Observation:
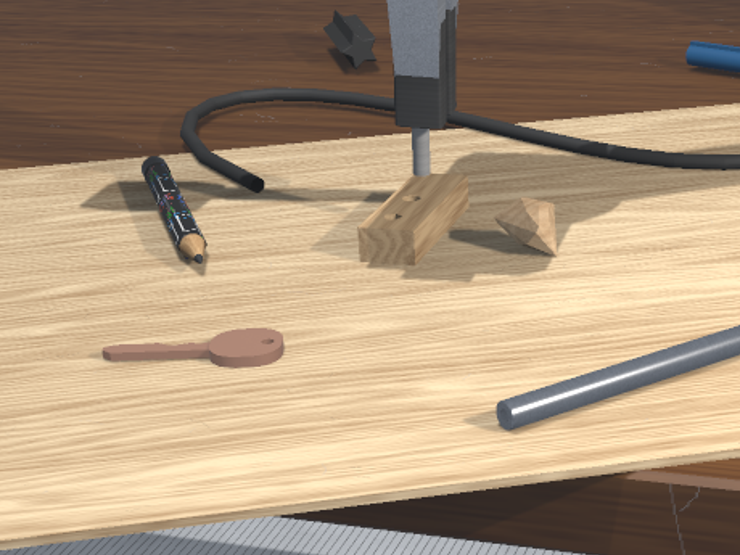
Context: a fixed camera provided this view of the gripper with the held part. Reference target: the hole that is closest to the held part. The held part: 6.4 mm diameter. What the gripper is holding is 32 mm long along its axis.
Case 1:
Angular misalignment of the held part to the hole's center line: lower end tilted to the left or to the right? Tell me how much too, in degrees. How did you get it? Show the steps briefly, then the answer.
Lower end at (421, 173)
10 mm back along its center line: (421, 147)
If it were straight, that would be at (420, 146)
The difference has a component of 0.7 px to the right
At about 2.77 px/mm, that's 0.7 / 2.77 = 0.3 mm
Its tail end leans asin(0.3 / 10) = 2° that way, so its lower end points to the left
Answer: left, 2°

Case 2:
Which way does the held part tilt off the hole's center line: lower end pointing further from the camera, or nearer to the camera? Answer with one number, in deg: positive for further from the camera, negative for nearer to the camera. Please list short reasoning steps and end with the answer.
Lower end at (421, 173)
10 mm back along its center line: (421, 147)
If it were straight, that would be at (420, 146)
The difference has a component of 0.8 px nearer to the camera
At about 0.77 px/mm, that's 0.8 / 0.77 = 1.0 mm
Its tail end leans asin(1.0 / 10) = 6° that way, so its lower end points further from the camera
Answer: +6

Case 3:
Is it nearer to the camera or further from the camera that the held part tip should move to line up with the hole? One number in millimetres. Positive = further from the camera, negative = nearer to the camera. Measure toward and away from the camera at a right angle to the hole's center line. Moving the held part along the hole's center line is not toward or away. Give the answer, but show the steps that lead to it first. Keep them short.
Lower end at (421, 173), hole at (411, 198)
Gap along the axis ≈ 9.7 mm
Pushed straight in, it lands at (422, 198)
Its miss has a component of 0.7 px nearer to the camera
Scale that way ≈ 0.84 px/mm
Offset = 0.7 / 0.84 = 0.8 mm
Answer: +0.8

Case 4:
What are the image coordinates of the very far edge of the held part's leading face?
(421, 169)

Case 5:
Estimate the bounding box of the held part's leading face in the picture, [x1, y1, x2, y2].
[412, 169, 430, 176]

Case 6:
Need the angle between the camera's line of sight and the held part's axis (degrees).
67°

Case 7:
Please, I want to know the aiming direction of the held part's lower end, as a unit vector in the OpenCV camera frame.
[0.01, 0.89, 0.45]
